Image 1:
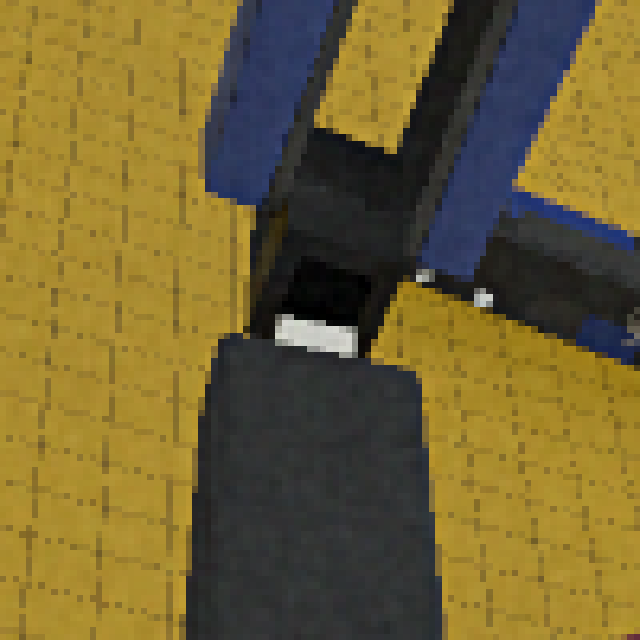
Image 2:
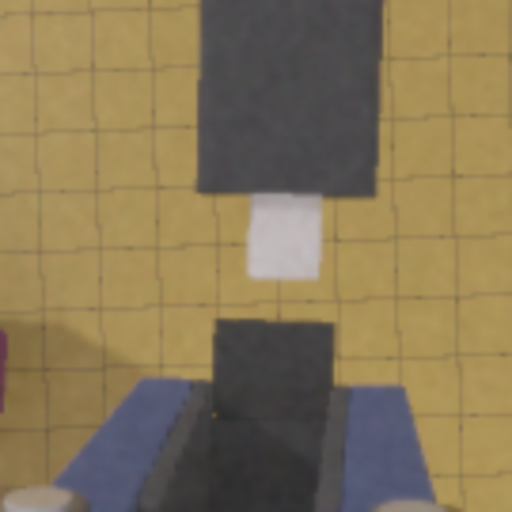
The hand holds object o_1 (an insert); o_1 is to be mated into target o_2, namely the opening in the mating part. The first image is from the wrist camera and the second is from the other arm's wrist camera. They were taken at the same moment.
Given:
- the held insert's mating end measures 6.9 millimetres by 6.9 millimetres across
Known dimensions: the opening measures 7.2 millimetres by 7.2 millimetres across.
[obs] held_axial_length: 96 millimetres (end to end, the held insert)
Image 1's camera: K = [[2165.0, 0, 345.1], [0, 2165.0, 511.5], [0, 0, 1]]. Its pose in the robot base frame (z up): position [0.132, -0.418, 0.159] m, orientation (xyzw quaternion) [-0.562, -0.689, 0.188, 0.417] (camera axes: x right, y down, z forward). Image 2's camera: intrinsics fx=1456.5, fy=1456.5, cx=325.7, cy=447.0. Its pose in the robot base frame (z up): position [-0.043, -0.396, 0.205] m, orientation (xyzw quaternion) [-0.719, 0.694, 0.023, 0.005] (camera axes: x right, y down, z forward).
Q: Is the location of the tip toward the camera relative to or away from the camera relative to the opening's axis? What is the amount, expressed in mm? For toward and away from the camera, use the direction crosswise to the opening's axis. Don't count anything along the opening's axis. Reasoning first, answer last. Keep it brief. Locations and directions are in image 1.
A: Image 1: tip at [309, 354], opening at [325, 300]
Image 2: tip at [282, 278], opening at [277, 320]
Let g be the gap along the axis, d the offset away from image 1's camera, and s the offset to the right in image 1
s ≈ -1.4 mm
In image 1 it looks 4.9 mm out along the axis: 0.48 g + 0.88 d + 0.01 s = 4.9
In image 2 it looks 4.4 mm out along the axis: 1.0 g + 0.01 d = 4.4
Solving: g = 4.4 mm, d = 3.2 mm
Final answer: away, 3.2 mm
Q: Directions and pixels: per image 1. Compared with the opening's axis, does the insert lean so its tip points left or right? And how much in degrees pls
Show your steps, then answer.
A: Tip at [309, 354]
30 mm back along its center line: [310, 537]
If it were straight, that would be at [306, 547]
The difference has a component of 4.4 px right
At about 12.74 px/mm, that's 4.4 / 12.74 = 0.3 mm
Its back end leans asin(0.3 / 30) = 1° that way, so its tip points left
Final answer: left, 1°
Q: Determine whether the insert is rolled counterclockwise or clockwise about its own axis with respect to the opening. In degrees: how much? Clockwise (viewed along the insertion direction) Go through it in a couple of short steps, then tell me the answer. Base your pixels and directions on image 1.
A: Across its tip, its midline runs from [272, 346] to [346, 362]
Matched to the opening, that would run from [273, 342] to [345, 365]
So it's rolled about 7° counterclockwise
Final answer: counterclockwise, 7°
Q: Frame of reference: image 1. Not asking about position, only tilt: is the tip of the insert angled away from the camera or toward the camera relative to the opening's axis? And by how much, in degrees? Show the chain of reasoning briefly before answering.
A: Tip at [309, 354]
30 mm back along its center line: [310, 537]
If it were straight, that would be at [306, 547]
The difference has a component of 9.8 px toward the camera
At about 10.4 px/mm, that's 9.8 / 10.4 = 0.9 mm
Its back end leans asin(0.9 / 30) = 2° that way, so its tip points away from the camera
Final answer: away, 2°
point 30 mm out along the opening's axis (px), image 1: [324, 483]
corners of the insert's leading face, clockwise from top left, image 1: [280, 313], [355, 329], [337, 394], [263, 379]
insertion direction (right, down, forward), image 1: [-0.01, -0.57, 0.82]
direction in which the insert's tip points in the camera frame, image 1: [-0.02, -0.54, 0.84]
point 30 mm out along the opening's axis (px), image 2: [285, 15]
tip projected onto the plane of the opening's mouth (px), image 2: [281, 320]
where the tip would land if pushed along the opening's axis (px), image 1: [309, 330]
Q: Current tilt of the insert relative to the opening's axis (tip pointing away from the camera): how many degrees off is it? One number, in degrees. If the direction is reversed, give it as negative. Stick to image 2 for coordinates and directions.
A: 2
